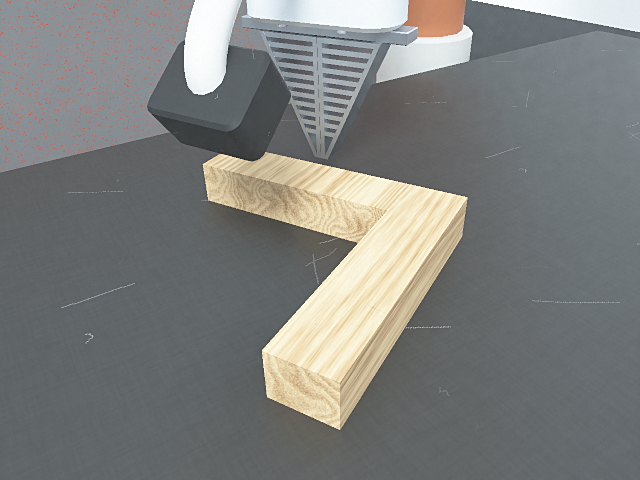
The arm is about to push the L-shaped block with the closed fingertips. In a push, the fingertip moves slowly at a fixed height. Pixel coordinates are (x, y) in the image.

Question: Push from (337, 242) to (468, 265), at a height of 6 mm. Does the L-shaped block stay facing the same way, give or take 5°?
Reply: Yes.
